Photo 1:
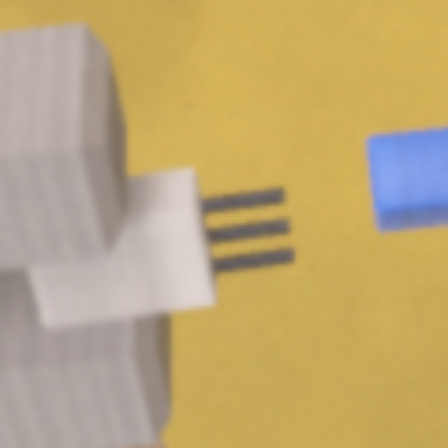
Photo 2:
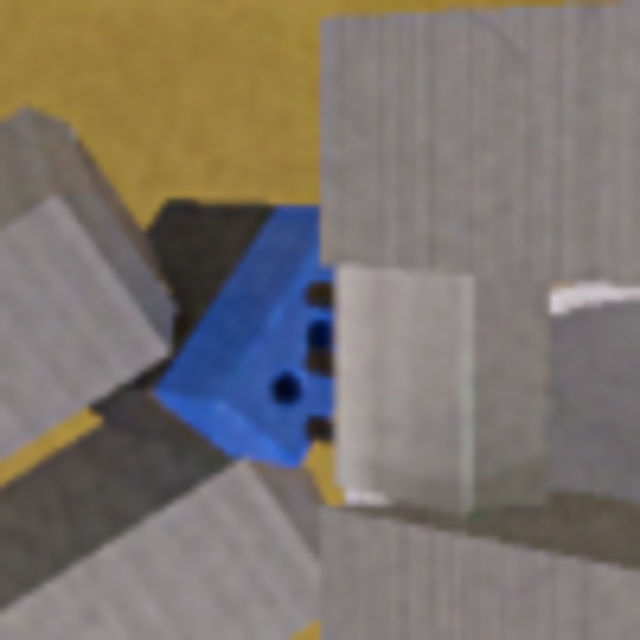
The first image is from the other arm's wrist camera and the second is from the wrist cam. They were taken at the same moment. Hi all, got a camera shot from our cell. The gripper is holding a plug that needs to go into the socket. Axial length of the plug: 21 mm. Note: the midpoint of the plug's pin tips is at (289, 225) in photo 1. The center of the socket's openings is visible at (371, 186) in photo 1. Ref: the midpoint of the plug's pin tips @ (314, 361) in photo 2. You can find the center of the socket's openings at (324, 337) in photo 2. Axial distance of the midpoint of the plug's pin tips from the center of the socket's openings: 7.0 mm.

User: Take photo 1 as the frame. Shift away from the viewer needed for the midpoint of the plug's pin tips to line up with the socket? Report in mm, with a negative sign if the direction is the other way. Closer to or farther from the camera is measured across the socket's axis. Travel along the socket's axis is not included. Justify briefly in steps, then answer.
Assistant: Photo 1: leading end at (289, 225), socket at (371, 186)
Photo 2: leading end at (314, 361), socket at (324, 337)
Let g be the gap along the axis, d the offset away from photo 1's camera, and s the offset downward in photo 1
s ≈ 2.5 mm
In photo 1 it looks 7.0 mm out along the axis: 1.0 g = 7.0
In photo 2 it looks 1.3 mm across the axis (down is positive): -0.79 d - 0.61 s = 1.3
Solving: g = 7.0 mm, d = -3.6 mm
So: 3.6
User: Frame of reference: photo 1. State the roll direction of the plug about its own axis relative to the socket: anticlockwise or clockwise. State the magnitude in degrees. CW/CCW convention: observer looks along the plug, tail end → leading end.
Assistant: Anticlockwise, 37 deg
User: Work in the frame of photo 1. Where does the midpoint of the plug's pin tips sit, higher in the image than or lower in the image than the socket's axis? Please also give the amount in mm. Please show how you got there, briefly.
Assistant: Leading end at (289, 225), socket at (371, 186)
Gap along the axis ≈ 7.0 mm
Pushed straight in, it lands at (374, 216)
Its miss has a component of 29.7 px toward the bottom of the picture
Scale that way ≈ 12.04 px/mm
Offset = 29.7 / 12.04 = 2.5 mm
So: Lower, 2.5 mm
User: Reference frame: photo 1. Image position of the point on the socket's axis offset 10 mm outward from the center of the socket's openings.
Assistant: (252, 199)
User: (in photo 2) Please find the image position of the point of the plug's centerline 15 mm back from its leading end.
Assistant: (451, 382)
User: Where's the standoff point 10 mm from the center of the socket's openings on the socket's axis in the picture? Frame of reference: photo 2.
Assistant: (415, 347)
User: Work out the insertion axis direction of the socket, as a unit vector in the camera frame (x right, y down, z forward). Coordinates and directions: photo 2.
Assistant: [-0.54, -0.07, 0.84]
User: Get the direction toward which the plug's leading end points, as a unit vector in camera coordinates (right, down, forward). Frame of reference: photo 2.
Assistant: [-0.51, -0.07, 0.86]
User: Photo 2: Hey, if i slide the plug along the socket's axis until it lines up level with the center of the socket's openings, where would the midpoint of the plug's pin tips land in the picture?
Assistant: (253, 353)
